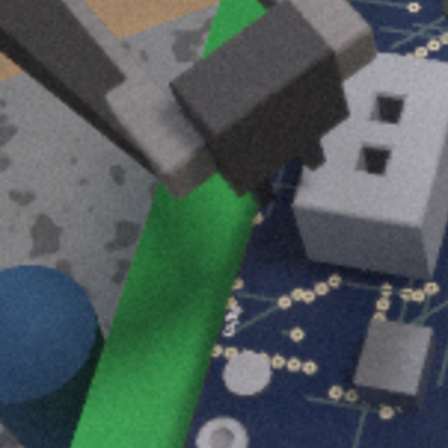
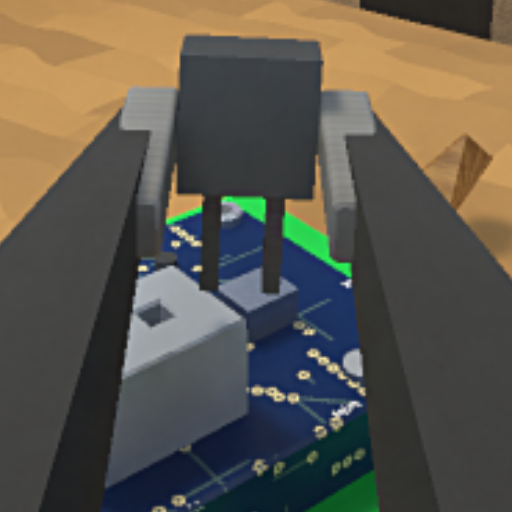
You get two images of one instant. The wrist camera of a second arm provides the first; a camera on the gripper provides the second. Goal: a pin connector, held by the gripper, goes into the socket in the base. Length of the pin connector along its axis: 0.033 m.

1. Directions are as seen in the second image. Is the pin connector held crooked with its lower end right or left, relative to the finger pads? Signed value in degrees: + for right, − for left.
-2
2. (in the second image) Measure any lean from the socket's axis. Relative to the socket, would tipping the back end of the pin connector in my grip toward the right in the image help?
No
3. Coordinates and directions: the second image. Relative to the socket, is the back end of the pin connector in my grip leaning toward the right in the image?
Yes
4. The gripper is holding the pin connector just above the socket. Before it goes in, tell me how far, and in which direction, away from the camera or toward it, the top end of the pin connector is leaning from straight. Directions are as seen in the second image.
6 degrees, away from the camera
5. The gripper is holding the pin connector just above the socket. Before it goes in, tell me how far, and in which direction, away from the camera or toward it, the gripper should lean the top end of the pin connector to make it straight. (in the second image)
6 degrees, toward the camera
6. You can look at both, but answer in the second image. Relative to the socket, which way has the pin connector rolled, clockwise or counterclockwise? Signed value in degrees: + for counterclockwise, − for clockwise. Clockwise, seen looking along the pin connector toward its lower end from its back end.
-38
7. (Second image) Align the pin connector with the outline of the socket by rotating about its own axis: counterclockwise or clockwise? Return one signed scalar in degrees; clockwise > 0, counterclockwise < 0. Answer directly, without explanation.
-38
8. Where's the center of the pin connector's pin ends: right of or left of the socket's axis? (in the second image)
right
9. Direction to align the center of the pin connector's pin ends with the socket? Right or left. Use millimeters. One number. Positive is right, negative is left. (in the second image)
-14.4
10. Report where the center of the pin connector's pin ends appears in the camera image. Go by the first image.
(289, 179)
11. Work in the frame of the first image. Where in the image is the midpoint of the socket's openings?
(379, 133)
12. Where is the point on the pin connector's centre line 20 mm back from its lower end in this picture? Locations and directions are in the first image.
(266, 113)
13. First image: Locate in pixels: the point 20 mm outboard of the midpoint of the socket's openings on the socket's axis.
(361, 49)
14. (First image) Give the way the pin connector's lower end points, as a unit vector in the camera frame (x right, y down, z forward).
[0.05, 0.31, 0.95]
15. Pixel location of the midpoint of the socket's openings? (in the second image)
(130, 323)
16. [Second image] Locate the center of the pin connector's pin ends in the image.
(239, 288)
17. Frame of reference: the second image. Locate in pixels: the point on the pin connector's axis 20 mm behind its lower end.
(246, 143)
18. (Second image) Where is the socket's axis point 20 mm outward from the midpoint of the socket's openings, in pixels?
(122, 188)
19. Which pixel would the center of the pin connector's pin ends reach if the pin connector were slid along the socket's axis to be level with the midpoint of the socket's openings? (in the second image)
(239, 320)
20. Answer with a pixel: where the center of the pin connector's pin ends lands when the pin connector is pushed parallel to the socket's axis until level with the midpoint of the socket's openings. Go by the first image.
(294, 198)
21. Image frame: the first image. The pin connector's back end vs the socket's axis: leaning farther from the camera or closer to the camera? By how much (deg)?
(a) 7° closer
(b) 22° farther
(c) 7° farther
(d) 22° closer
a
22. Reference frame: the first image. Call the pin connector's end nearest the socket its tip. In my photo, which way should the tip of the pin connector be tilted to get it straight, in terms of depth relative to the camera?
Toward the camera
